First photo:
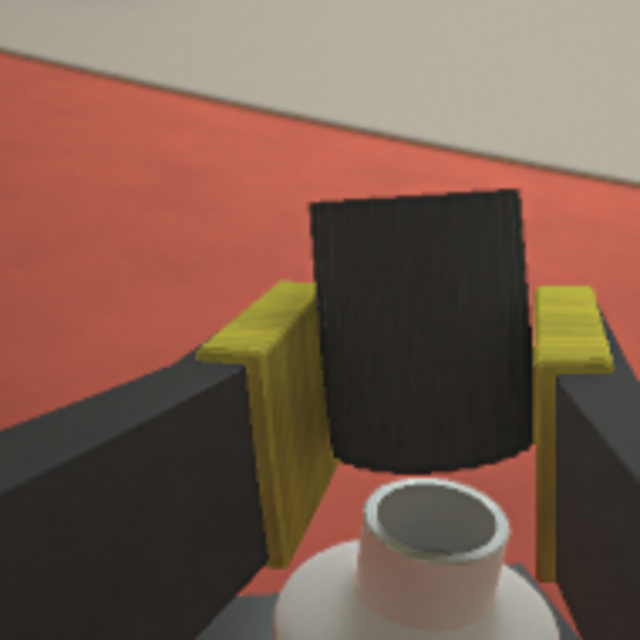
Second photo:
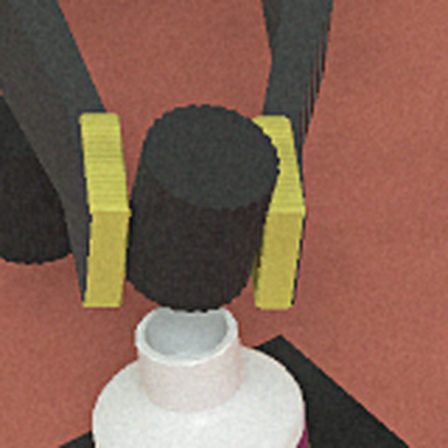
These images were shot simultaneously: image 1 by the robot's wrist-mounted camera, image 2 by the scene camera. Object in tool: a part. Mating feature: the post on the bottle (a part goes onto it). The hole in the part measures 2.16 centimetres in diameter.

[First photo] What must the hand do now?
Swing the part's top 14° right and 14° closer to the camera, pivoting on its bottom. Shift the part 1.8 mm right and 3.6 mm farther from the camera. Then slide it straight on.
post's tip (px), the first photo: (437, 517)
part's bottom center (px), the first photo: (435, 441)
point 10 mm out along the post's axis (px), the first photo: (446, 459)
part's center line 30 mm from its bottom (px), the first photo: (415, 209)
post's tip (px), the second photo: (185, 330)
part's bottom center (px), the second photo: (184, 260)
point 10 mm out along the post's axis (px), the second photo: (180, 291)
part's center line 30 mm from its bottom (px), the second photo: (210, 161)
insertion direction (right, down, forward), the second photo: [0.01, 0.74, 0.68]
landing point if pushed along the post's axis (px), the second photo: (192, 318)
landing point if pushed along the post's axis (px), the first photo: (421, 530)

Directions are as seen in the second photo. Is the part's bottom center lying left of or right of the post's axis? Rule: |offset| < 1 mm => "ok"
right

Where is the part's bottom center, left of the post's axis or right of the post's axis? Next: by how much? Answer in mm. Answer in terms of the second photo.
right, 1.7 mm
